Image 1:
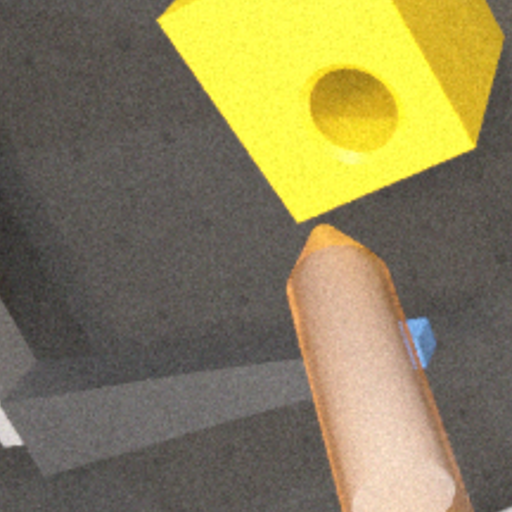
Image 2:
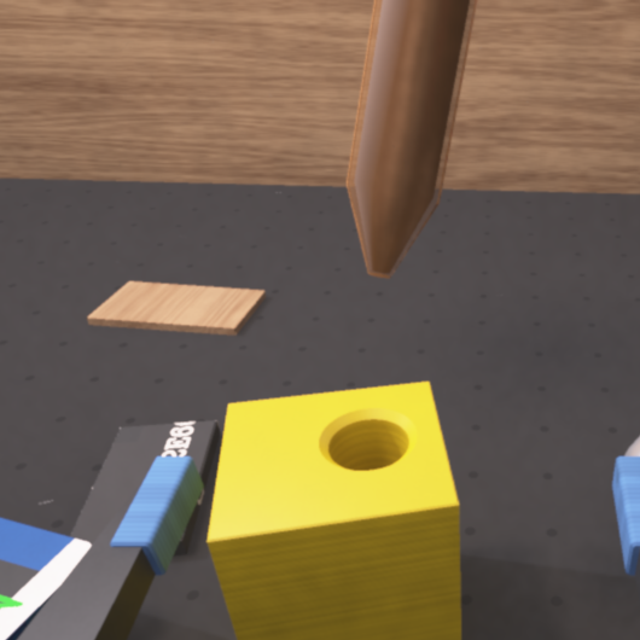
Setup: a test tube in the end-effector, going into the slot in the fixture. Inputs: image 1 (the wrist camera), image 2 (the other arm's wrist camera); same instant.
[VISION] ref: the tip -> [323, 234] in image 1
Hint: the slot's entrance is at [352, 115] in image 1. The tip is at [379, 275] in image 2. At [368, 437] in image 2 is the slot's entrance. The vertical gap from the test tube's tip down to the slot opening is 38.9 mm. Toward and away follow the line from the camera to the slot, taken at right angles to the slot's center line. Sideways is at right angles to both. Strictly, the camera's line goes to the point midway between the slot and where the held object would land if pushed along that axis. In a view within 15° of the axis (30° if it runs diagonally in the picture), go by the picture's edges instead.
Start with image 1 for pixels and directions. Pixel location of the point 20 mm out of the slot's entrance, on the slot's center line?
[330, 160]

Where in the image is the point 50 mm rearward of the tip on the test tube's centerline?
[382, 428]

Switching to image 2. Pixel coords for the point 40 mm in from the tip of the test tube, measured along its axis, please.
[418, 50]

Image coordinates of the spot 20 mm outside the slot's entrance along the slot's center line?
[360, 361]

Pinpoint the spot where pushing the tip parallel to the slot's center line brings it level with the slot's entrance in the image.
[392, 435]

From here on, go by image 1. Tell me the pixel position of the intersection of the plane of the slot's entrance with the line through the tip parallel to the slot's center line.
[365, 138]

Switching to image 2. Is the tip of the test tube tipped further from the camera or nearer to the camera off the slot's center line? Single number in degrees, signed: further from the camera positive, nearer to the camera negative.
-16.6

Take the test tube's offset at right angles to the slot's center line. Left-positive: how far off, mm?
-5.2 mm

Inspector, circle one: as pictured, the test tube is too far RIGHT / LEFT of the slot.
Right

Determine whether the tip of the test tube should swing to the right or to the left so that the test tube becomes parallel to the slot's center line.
Right

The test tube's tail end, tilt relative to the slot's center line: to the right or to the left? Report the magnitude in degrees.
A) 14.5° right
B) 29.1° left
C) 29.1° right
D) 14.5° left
A

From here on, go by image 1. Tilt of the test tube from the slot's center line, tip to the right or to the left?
Left

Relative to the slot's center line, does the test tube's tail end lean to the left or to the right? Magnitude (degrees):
Right, 21.5°
